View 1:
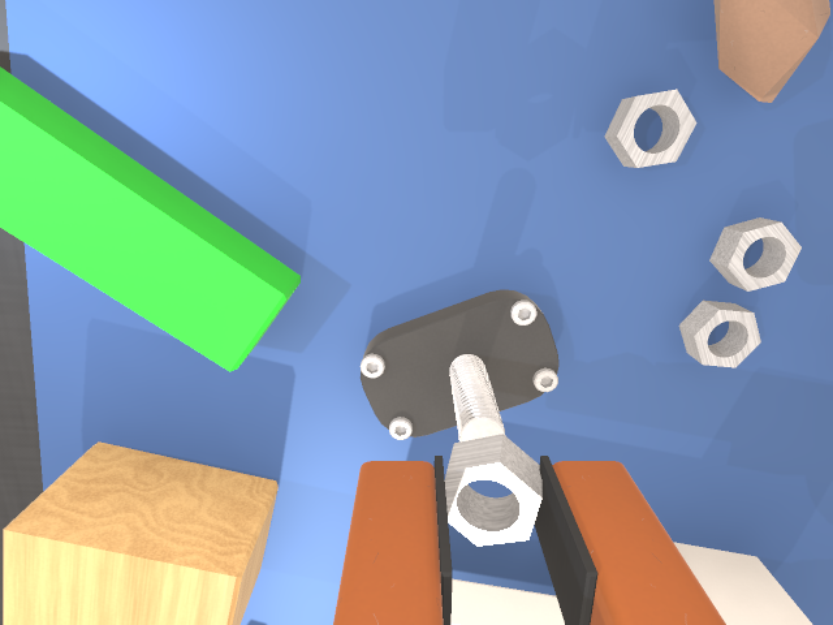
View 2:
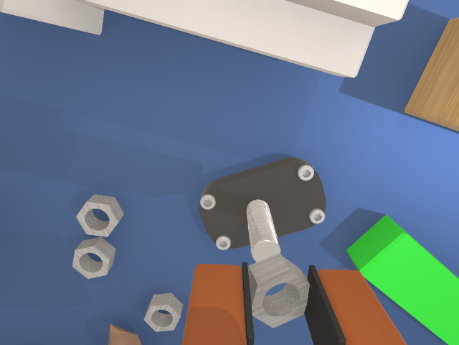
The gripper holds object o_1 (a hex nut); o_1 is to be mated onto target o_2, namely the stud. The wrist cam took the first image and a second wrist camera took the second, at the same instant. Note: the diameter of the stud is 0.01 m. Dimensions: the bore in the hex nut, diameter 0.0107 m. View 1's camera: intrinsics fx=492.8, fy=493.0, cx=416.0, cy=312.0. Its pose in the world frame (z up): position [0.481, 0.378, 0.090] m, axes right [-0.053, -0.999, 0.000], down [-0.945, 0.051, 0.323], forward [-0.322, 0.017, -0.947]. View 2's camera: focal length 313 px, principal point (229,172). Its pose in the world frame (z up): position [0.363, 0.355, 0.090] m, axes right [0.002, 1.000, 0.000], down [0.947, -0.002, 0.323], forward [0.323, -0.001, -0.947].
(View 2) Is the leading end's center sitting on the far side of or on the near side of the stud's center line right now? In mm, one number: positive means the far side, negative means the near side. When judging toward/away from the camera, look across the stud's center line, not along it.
0.7

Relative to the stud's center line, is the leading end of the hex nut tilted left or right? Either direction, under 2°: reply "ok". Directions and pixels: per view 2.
Left

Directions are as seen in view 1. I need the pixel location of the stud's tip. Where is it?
(482,438)

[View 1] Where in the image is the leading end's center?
(492,474)

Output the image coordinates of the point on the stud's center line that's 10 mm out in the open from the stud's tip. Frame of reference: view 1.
(489,467)

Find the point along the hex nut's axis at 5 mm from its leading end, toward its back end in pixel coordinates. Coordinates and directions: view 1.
(489,492)

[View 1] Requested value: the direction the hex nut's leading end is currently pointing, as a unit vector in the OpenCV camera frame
[0.22, -0.34, 0.91]

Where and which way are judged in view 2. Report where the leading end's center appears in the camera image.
(270,280)

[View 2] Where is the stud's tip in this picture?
(266,253)

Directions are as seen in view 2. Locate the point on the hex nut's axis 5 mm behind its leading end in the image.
(276,291)

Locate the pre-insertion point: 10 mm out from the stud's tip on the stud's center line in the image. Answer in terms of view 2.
(269,272)

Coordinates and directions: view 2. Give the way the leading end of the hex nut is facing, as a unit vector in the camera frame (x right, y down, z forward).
[-0.22, -0.30, 0.93]

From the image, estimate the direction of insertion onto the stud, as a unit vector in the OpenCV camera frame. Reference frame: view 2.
[0.00, -0.32, 0.95]

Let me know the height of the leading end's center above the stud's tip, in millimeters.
12.8 mm

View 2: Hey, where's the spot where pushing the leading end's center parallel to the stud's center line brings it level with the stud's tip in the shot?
(265,255)

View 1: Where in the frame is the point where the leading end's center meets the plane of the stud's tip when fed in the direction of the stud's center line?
(483,435)
